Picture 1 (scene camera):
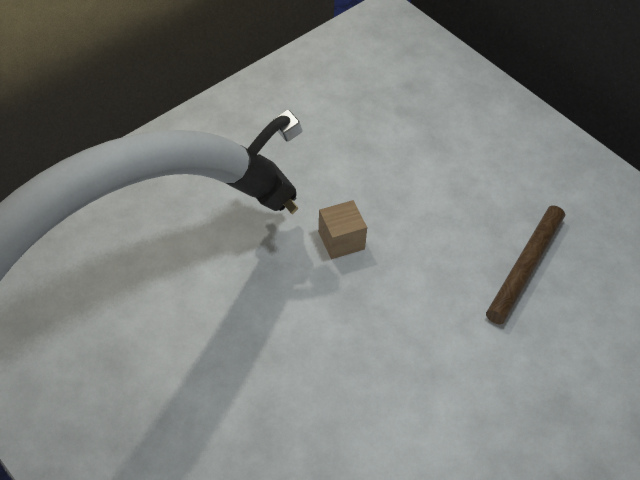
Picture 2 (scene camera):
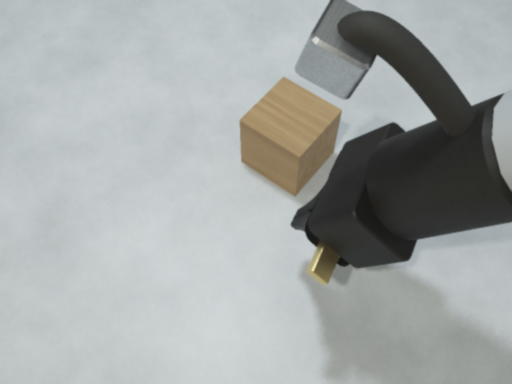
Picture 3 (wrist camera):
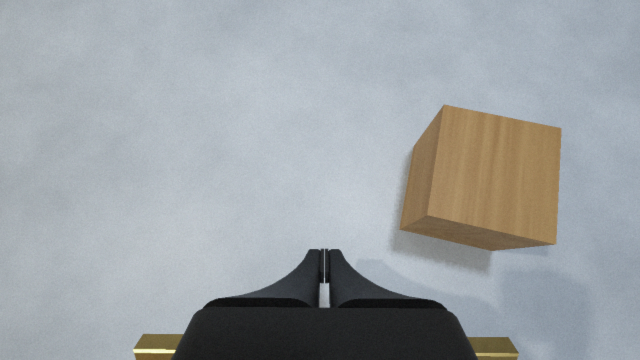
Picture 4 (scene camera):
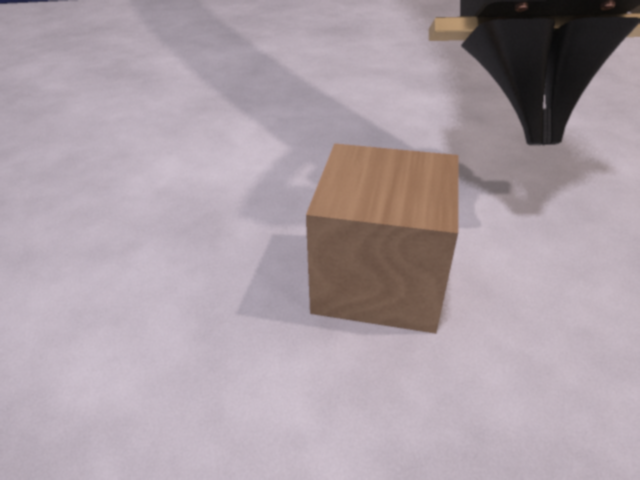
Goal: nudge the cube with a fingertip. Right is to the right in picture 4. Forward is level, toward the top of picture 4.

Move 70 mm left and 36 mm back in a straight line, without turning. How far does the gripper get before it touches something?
About 39 mm
